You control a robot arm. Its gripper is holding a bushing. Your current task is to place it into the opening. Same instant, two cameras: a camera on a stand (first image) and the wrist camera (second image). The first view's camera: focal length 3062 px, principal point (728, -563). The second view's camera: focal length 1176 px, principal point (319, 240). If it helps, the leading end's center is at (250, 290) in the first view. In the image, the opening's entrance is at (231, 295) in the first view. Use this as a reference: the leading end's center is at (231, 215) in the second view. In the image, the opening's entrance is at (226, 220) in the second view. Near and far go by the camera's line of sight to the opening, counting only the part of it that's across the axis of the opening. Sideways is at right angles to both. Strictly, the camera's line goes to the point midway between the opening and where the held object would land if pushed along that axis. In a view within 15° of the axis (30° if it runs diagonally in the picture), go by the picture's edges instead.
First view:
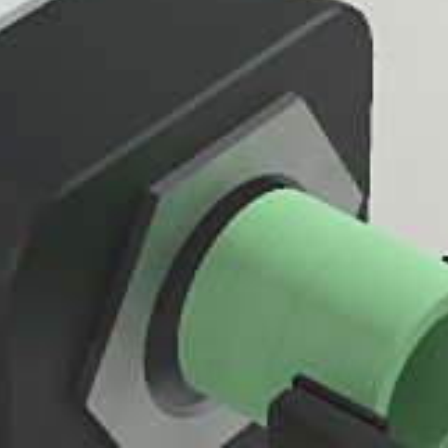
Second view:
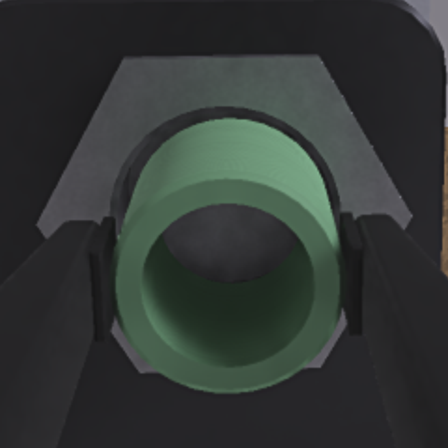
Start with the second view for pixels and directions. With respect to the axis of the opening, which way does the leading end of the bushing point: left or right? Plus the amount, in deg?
0.0°
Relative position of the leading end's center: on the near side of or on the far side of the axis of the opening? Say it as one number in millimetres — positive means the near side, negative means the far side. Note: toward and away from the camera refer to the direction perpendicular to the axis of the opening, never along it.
+1.6
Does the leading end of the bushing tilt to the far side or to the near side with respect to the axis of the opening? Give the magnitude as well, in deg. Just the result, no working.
0.0°
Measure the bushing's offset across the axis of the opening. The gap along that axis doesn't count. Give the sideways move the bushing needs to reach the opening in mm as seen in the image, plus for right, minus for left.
-0.7 mm
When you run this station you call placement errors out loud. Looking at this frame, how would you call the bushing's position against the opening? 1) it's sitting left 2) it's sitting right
2
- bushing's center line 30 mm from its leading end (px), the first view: (429, 382)
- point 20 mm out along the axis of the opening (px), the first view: (348, 355)
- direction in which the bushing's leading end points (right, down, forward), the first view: [-0.84, -0.26, 0.48]
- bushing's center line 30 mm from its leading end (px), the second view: (228, 284)
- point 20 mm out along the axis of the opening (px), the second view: (224, 263)
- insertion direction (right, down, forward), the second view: [-0.06, -0.30, 0.95]
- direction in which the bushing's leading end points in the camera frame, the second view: [-0.06, -0.30, 0.95]
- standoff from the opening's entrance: 2.6 mm
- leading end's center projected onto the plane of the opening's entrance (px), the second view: (231, 210)
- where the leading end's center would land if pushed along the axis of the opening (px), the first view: (235, 283)
